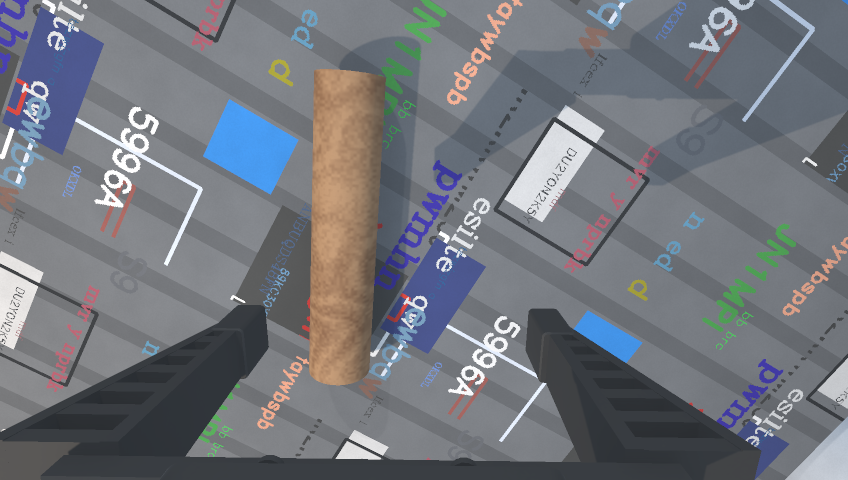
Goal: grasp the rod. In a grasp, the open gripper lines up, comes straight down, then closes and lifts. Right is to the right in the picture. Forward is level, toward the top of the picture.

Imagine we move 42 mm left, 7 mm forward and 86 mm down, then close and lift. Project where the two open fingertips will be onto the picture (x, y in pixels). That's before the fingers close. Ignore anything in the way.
(247, 244) and (414, 246)

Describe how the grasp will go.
It's held firmly, and lifts cleanly.

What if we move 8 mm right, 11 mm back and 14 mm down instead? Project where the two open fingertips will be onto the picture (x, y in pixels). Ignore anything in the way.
(304, 337) and (537, 340)

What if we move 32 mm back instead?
(275, 407) and (521, 410)

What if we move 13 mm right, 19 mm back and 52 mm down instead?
(338, 315) and (527, 317)

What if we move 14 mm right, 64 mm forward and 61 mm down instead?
(335, 137) and (536, 139)

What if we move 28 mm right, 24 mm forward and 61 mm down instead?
(369, 225) and (560, 227)

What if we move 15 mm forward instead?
(263, 287) and (529, 290)

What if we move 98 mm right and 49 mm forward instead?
(558, 188) and (843, 191)

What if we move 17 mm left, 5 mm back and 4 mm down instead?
(226, 336) and (477, 339)
